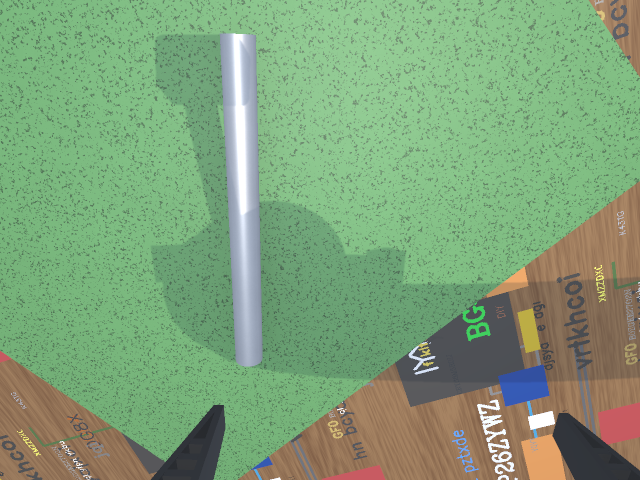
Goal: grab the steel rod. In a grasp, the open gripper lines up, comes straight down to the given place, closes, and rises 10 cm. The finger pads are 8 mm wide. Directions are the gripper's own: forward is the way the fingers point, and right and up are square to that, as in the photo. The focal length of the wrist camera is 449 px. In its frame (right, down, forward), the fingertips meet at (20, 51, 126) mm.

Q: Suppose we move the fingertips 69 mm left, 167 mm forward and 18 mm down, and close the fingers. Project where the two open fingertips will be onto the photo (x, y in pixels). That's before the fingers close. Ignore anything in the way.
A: (172, 241) and (317, 245)

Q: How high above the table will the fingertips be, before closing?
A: 4 mm

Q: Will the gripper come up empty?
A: No

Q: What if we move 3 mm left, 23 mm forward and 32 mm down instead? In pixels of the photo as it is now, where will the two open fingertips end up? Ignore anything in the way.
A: (236, 437) and (497, 443)

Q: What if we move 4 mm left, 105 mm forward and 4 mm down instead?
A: (260, 265) and (445, 270)

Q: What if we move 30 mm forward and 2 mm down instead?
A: (243, 356) and (512, 362)

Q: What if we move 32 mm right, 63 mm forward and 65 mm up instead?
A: (341, 145) and (604, 151)

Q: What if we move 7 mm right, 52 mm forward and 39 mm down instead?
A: (273, 396) and (494, 402)

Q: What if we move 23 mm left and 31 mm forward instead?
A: (178, 347) and (447, 353)
